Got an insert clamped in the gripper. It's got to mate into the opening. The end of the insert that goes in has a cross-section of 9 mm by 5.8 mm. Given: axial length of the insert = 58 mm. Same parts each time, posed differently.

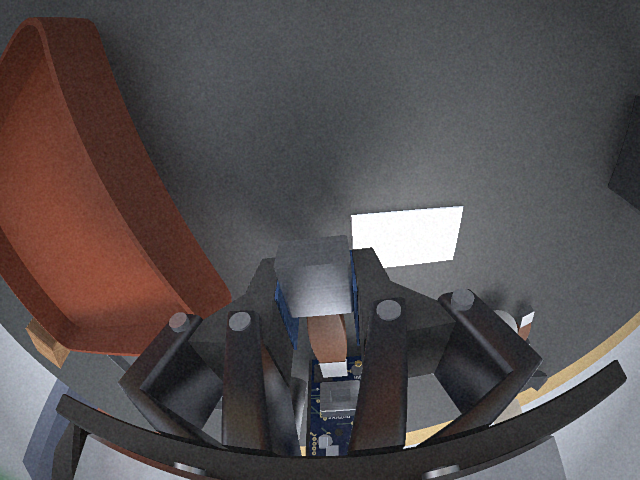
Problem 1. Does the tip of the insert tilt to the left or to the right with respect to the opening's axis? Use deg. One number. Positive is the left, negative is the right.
0
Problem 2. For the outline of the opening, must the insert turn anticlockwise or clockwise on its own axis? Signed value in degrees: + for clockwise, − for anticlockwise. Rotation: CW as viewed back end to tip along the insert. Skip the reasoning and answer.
0
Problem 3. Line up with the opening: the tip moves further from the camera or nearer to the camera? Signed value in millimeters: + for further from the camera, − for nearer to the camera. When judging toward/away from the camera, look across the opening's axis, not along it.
0.0
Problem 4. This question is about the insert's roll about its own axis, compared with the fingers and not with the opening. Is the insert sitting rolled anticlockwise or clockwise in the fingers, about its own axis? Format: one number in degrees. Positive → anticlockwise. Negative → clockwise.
0

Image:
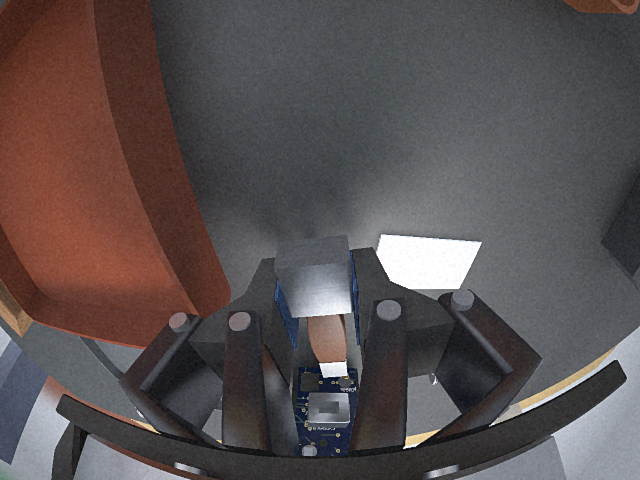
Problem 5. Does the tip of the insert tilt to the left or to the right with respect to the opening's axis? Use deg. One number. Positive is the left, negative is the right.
-11
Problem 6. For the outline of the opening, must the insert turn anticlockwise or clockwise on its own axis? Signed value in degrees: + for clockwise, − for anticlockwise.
0
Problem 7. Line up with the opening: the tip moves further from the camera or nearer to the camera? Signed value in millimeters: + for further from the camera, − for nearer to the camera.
-5.0
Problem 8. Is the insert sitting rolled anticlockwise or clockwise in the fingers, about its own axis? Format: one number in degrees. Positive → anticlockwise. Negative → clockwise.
0

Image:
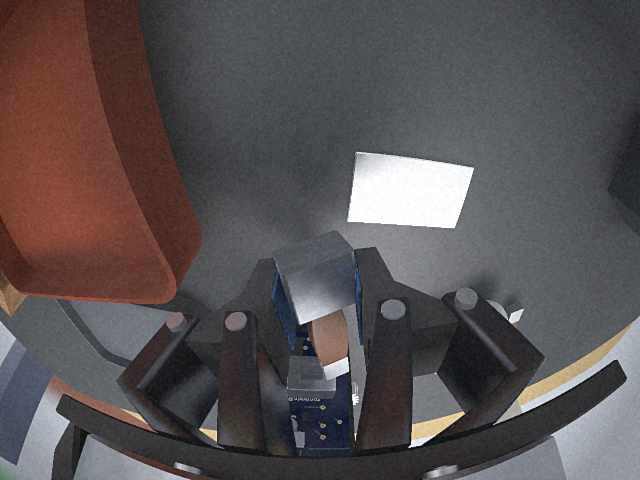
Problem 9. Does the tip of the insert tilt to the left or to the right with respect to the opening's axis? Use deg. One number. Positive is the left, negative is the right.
-10
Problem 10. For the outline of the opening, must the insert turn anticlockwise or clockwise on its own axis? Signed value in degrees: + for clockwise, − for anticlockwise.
22
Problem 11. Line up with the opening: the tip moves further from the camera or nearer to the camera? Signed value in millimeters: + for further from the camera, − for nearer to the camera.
0.2
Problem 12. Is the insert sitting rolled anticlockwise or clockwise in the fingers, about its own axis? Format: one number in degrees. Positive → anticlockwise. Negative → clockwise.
22

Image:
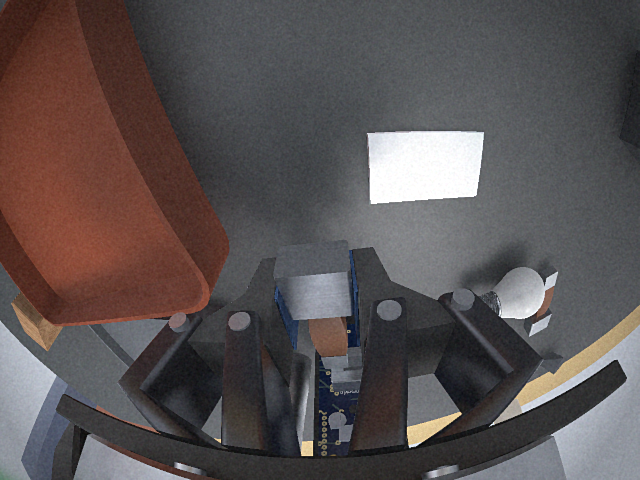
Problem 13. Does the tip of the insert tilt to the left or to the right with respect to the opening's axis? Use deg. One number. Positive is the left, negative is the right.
-1
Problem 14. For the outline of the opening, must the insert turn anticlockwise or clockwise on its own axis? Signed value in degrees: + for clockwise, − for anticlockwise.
-1
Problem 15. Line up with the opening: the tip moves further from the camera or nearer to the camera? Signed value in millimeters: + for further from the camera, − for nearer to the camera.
-1.2
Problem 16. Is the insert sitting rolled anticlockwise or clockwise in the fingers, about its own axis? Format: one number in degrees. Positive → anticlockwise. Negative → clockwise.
-1

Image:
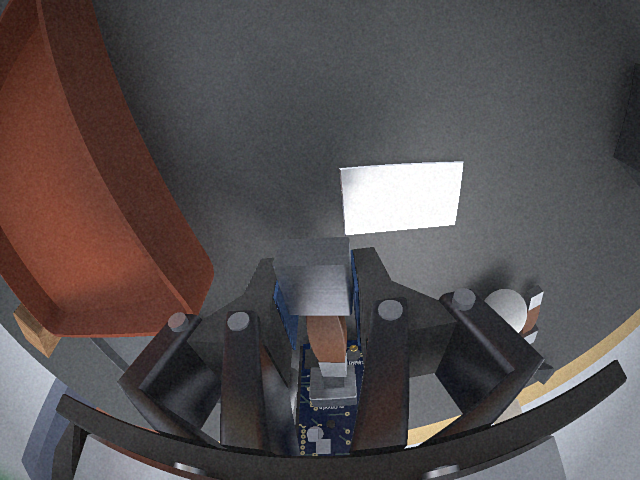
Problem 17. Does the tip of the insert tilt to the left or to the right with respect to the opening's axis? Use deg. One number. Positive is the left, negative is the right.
0
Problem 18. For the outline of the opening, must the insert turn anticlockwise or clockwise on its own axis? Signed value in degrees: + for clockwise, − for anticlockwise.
-7
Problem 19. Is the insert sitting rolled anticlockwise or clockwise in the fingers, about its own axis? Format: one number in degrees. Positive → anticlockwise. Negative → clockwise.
-7

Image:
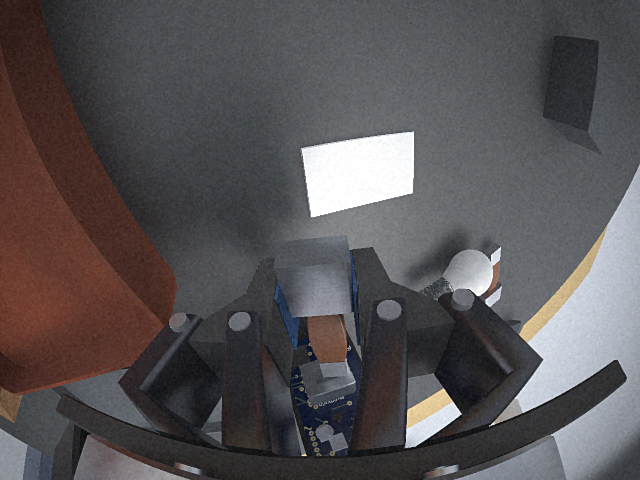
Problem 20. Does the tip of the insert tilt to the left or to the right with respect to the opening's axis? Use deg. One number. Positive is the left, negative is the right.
0
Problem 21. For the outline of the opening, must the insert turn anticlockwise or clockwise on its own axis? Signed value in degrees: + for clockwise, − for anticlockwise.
-18
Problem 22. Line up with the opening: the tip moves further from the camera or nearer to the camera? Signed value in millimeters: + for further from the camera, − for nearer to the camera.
0.9
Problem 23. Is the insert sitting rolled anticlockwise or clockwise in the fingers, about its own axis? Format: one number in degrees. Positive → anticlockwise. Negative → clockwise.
0

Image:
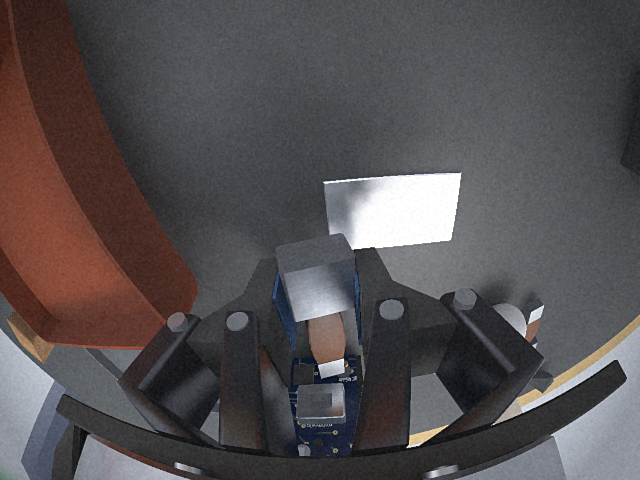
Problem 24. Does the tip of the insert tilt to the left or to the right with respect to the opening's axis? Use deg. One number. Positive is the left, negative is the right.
2
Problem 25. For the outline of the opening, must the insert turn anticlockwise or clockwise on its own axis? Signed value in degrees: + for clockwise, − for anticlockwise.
13
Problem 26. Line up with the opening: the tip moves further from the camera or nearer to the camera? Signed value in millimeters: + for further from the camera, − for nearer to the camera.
-7.1
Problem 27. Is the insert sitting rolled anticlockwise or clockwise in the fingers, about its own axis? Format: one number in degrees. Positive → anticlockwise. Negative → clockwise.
13

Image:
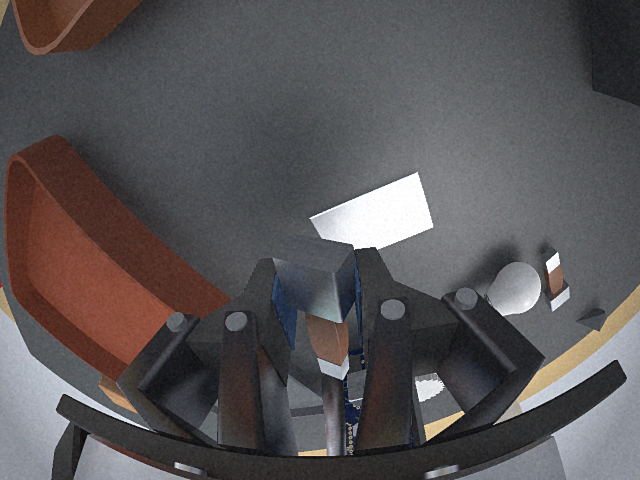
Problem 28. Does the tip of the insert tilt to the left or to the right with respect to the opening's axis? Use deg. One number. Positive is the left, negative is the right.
20
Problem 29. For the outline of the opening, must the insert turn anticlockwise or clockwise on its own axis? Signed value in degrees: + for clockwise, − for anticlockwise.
-28
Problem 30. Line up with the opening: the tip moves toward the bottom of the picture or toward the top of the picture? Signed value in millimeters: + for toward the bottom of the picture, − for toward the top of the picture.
-5.8
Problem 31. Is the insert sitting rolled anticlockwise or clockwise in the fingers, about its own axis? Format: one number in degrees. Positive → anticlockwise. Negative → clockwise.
-28
